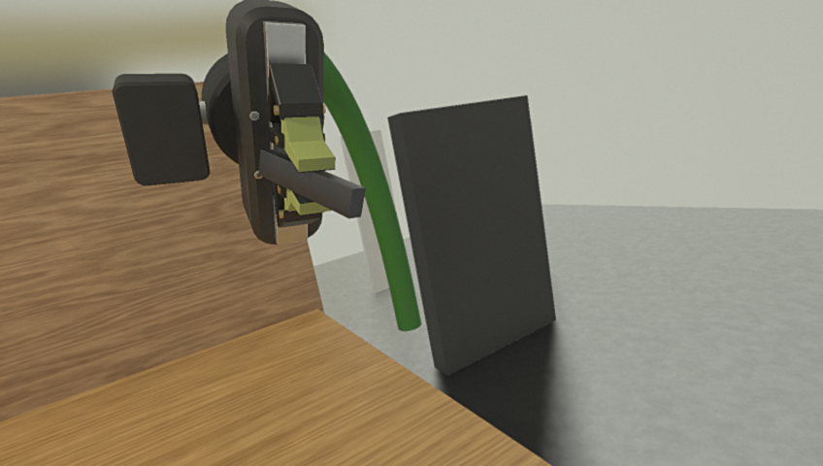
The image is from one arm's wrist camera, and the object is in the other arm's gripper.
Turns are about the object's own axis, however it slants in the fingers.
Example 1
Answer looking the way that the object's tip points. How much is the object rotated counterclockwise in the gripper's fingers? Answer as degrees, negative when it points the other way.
12
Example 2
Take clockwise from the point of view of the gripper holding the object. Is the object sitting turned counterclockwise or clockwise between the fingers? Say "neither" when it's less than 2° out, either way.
counterclockwise
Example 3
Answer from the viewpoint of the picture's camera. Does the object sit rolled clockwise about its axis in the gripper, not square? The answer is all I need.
yes
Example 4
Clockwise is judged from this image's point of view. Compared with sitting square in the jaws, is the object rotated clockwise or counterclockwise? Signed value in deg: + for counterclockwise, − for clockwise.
-12
